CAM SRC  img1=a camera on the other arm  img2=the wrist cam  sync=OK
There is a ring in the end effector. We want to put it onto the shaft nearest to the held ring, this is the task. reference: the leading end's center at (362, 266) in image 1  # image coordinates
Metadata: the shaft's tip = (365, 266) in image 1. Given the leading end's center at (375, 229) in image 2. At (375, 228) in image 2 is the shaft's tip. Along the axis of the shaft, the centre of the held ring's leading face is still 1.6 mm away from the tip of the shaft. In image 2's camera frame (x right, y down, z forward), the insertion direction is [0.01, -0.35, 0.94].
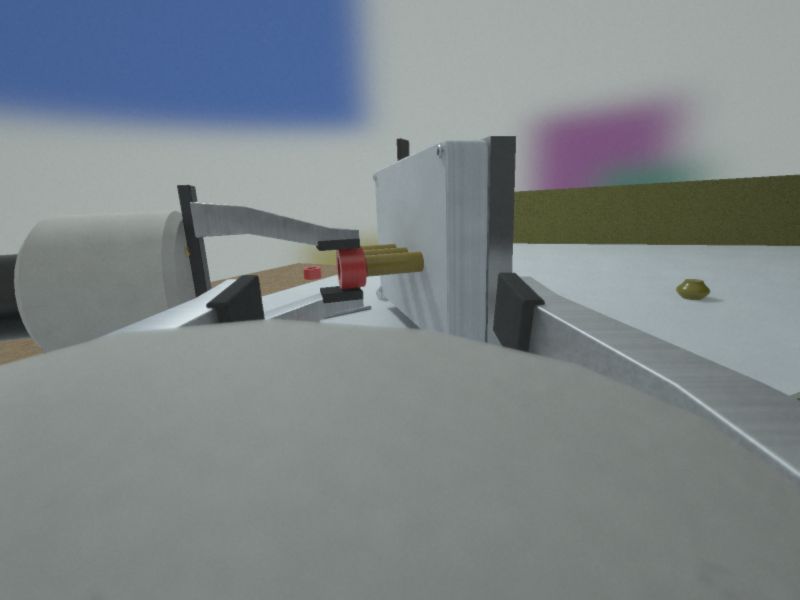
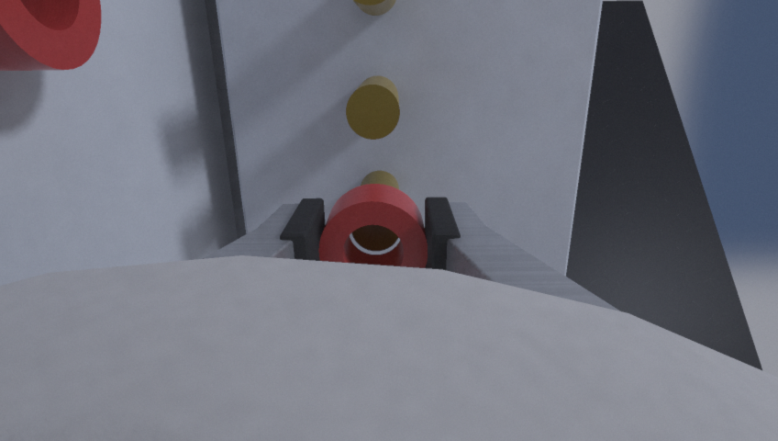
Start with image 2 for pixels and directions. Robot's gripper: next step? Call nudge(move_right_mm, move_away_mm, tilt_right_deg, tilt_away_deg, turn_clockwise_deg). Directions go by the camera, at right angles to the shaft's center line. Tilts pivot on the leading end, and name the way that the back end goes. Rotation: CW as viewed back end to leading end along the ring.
nudge(0.0, 0.3, 0, 0, 0)
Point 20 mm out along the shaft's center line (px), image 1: (332, 269)
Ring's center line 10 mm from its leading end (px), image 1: (346, 268)
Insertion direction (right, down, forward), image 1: [0.96, -0.10, 0.24]
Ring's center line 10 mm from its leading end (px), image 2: (374, 245)
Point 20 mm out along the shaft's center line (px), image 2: (372, 262)
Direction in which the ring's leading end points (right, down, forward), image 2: [0.01, -0.35, 0.94]
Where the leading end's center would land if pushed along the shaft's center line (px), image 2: (375, 227)
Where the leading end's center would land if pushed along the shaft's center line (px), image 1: (365, 266)
